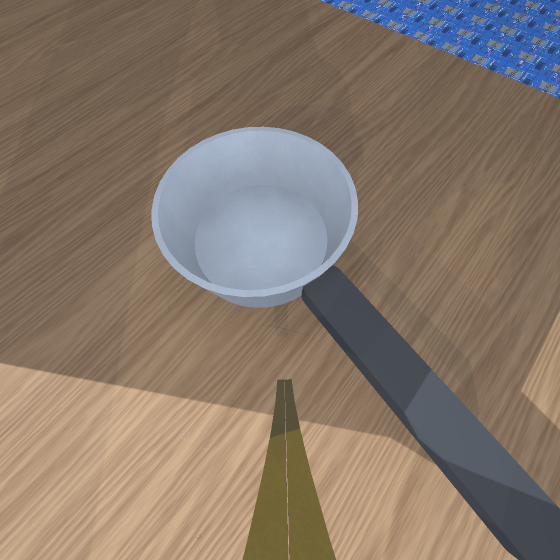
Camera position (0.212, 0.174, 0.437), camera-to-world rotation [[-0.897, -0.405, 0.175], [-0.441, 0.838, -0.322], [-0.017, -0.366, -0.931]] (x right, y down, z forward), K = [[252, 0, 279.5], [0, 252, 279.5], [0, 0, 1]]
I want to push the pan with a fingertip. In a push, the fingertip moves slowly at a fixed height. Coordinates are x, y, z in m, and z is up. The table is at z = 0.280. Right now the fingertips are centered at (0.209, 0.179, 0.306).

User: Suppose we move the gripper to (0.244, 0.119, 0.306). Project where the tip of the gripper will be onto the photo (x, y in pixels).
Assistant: (274, 260)

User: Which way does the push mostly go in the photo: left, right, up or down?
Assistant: up

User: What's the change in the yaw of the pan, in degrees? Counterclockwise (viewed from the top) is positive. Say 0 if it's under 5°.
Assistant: 0
